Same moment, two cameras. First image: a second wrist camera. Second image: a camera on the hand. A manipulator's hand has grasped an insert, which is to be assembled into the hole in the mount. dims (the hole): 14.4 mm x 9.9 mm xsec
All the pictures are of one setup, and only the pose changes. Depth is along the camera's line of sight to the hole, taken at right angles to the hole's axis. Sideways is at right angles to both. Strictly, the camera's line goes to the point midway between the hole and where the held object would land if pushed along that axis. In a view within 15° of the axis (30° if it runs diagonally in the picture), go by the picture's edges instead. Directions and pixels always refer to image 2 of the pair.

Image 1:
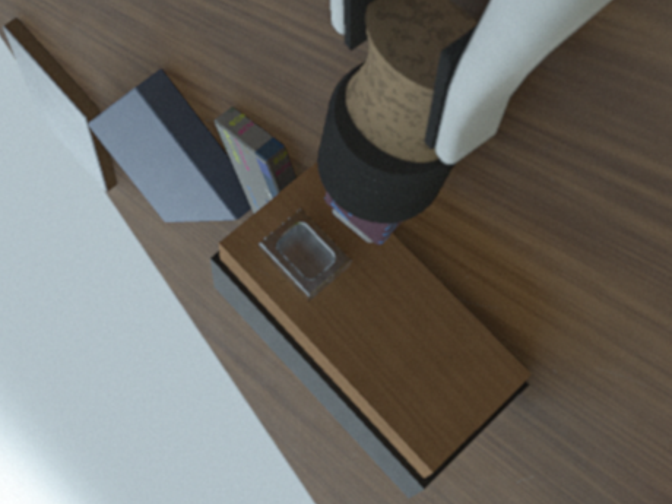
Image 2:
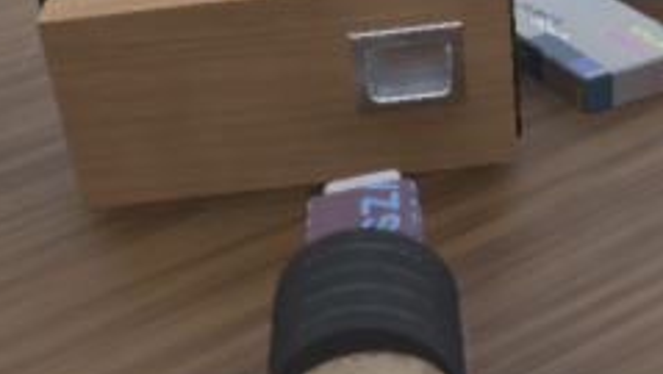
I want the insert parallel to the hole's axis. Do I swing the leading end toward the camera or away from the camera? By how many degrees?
1.4° away

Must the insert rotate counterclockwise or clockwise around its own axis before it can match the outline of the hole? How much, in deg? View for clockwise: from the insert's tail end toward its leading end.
6.8° clockwise

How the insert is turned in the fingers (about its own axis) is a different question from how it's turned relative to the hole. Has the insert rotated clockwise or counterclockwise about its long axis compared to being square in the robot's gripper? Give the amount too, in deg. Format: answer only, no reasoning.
13.2° counterclockwise

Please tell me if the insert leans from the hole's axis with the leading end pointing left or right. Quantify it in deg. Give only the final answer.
1.5° right

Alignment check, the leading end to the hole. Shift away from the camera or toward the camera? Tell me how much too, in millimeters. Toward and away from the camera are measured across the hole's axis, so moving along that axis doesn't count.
8 mm toward

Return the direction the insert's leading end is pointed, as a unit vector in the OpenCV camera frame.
[0.00, -0.59, 0.81]

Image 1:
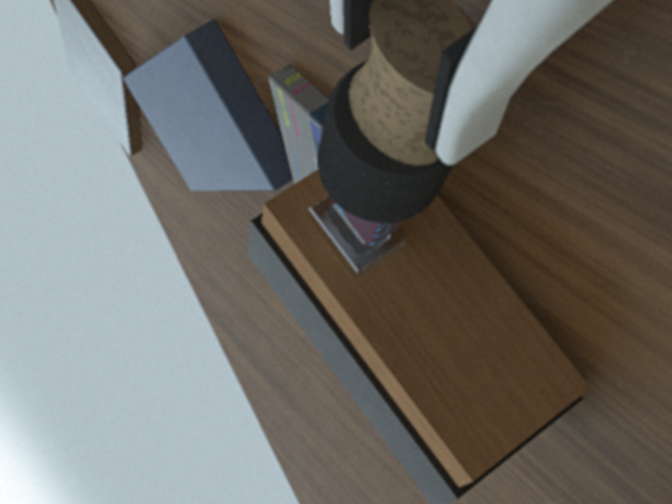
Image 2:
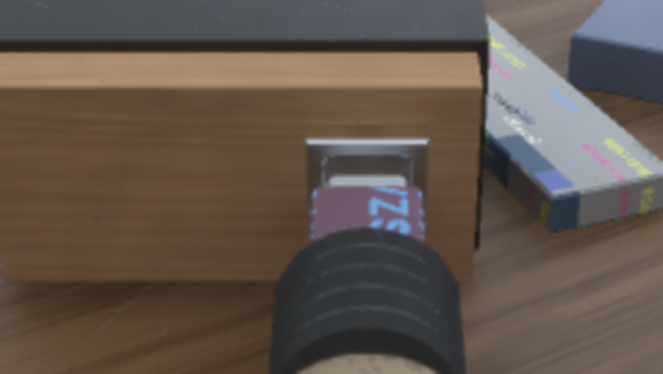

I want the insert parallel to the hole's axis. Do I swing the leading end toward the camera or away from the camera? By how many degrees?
0.0°

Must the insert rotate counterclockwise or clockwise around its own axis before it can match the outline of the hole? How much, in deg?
0.0°

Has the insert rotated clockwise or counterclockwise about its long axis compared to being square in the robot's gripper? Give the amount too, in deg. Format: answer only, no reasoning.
0.0°

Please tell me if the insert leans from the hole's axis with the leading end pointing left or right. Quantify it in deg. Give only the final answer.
0.0°

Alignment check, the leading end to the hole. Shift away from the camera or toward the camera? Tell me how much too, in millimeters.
0 mm

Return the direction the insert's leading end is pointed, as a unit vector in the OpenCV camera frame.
[0.00, -0.59, 0.81]

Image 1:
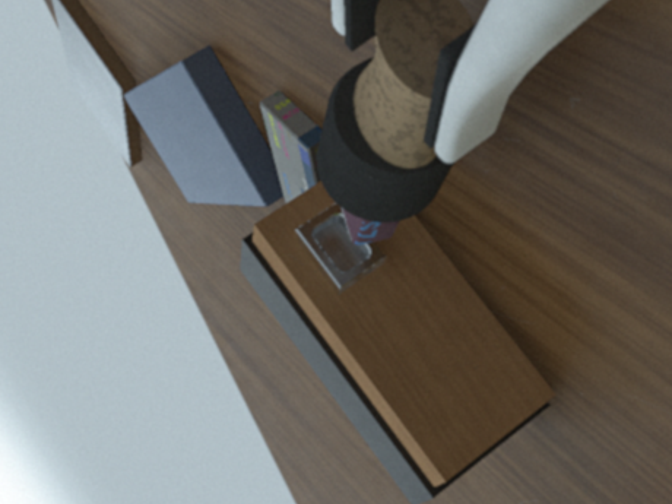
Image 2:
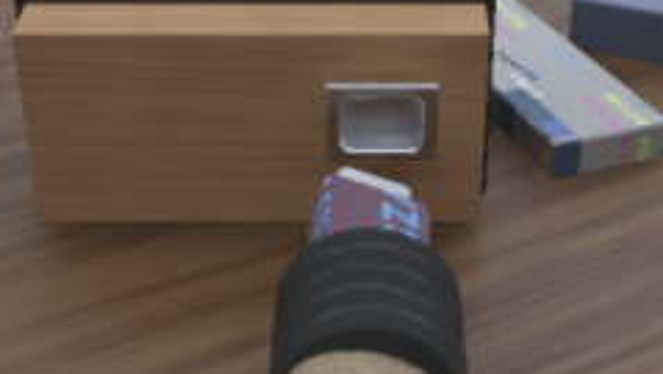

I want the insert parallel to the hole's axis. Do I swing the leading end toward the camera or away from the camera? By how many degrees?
0.0°

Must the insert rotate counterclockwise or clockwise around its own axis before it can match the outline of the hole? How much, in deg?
20.7° counterclockwise

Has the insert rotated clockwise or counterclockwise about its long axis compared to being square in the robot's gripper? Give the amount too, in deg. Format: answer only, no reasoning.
20.7° clockwise

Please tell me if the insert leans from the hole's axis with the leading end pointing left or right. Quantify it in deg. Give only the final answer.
0.0°

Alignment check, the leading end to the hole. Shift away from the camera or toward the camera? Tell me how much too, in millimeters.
0 mm

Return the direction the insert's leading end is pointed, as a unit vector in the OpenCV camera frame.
[0.00, -0.59, 0.81]

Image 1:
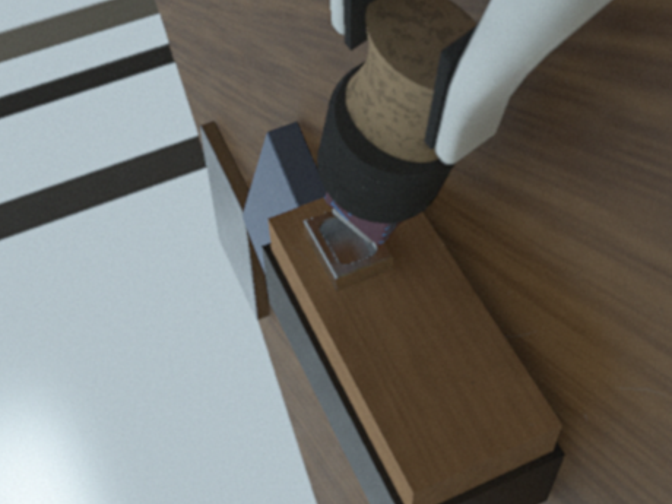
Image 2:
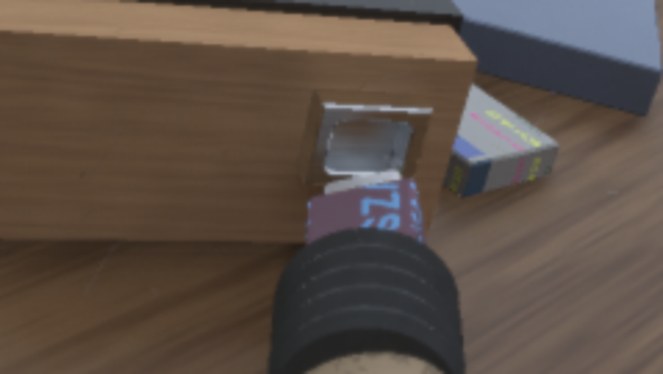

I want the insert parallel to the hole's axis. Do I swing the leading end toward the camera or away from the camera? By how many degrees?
12.1° toward

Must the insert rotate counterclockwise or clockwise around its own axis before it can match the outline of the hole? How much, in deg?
25.6° clockwise

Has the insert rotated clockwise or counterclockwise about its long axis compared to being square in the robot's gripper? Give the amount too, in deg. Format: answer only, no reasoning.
12.8° counterclockwise

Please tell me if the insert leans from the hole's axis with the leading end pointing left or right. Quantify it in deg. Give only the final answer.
14.3° right

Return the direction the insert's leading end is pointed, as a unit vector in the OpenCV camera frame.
[0.00, -0.59, 0.81]
